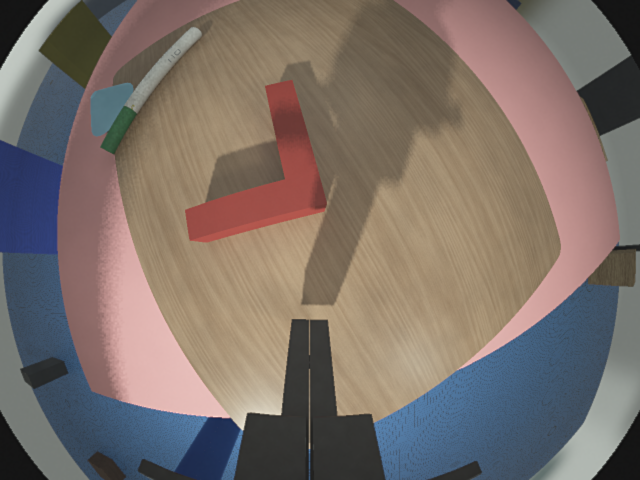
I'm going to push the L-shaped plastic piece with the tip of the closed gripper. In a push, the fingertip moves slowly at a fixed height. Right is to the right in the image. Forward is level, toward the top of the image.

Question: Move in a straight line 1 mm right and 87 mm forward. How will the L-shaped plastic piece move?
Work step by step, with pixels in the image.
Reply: The push goes from [309, 327] to [311, 167].
In the image, it goes mostly up.
The center of mass is at [271, 171].
The push's line passes right of the center of mass.
Pushing up, right of the center of mass, turns it counterclockwise.
Answer: It slides, and turns counterclockwise by about 20° (seen from above).

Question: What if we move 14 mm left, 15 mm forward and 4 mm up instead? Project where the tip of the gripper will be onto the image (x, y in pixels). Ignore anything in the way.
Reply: [282, 301]
